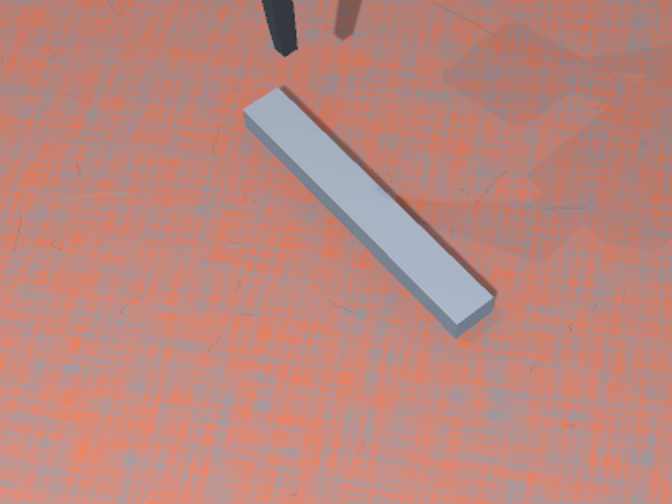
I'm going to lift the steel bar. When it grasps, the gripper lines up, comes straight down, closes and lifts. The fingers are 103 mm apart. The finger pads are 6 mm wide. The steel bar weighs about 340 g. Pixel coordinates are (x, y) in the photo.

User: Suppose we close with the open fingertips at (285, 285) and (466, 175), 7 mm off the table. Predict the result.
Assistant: It's held firmly, and lifts cleanly.
